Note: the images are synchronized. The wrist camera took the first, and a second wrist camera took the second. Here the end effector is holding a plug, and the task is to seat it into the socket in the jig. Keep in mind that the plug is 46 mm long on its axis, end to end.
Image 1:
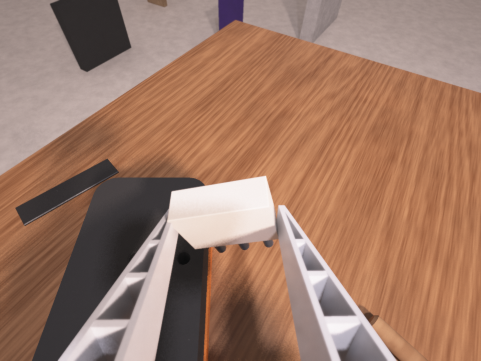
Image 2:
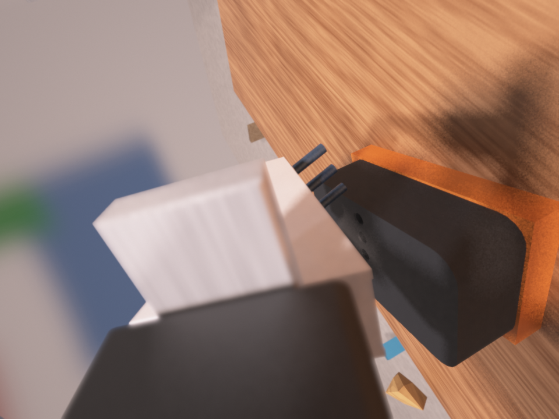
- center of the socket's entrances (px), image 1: [159, 257]
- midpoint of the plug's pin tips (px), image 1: [244, 245]
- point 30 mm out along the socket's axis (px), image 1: [144, 231]
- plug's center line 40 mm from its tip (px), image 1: [221, 206]
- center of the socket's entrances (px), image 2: [361, 237]
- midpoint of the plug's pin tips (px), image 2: [334, 167]
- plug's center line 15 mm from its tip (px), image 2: [309, 187]
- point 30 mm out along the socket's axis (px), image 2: [312, 262]
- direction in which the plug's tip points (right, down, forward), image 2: [0.78, -0.63, 0.07]
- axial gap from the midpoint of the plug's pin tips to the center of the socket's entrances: 5.8 mm
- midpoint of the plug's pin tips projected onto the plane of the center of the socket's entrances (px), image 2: [344, 163]
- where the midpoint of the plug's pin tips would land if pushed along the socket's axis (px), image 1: [244, 250]
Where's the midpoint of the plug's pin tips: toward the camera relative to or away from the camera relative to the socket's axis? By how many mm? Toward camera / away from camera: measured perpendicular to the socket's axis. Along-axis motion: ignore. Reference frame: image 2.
toward, 21.0 mm
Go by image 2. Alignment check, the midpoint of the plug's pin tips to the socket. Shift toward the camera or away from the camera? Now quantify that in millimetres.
away, 21.0 mm
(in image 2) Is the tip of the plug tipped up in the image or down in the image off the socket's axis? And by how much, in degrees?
up, 14 degrees
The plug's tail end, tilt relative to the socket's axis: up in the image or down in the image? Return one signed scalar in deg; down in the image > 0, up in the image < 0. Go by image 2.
14
